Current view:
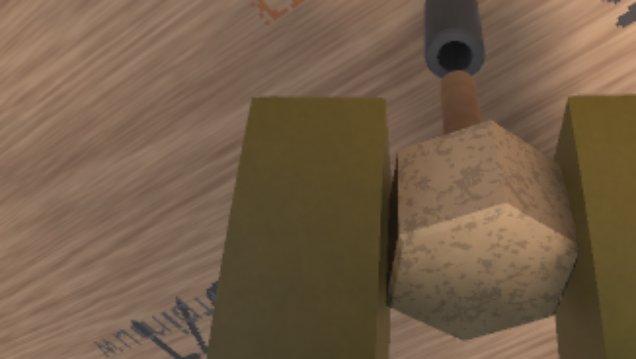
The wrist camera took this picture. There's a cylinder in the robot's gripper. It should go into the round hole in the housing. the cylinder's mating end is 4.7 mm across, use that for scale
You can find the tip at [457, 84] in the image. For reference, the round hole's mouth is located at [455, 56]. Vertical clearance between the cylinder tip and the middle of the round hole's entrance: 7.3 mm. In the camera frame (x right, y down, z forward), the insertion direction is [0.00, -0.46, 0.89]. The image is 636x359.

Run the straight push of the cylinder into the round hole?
Yes. It's lined up and straight, so guide it straight in.
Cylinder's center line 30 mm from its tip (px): [479, 253]
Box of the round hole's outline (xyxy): [437, 40, 472, 71]
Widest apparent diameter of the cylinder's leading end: 29 px
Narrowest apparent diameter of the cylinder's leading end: 24 px
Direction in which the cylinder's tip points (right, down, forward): [-0.03, -0.48, 0.88]
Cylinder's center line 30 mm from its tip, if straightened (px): [469, 247]
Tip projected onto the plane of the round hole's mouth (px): [455, 56]
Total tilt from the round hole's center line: 3°
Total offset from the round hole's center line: 0.0 mm
